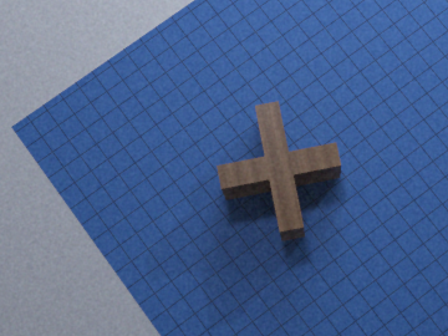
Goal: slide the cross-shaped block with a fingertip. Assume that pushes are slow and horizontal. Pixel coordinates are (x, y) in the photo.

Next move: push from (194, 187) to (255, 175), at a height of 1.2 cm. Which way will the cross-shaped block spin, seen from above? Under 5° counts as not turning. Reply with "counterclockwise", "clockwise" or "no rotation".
no rotation

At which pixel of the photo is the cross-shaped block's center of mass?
(280, 171)
